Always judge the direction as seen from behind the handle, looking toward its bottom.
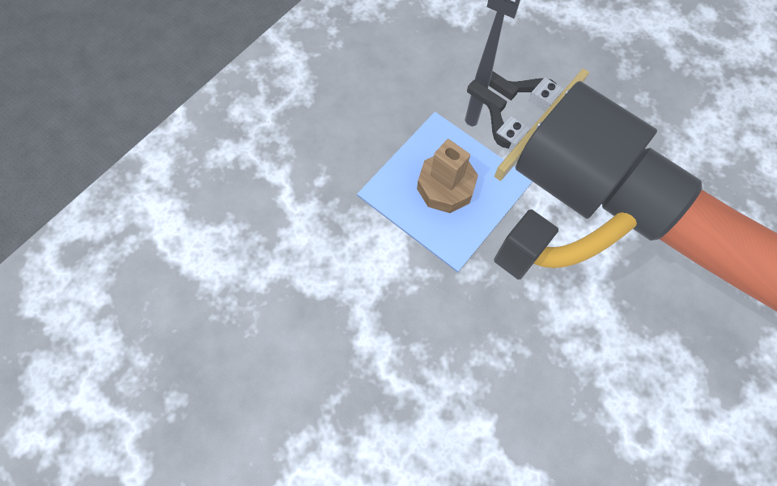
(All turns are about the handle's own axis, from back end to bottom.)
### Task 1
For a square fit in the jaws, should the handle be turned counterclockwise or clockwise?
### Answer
Clockwise
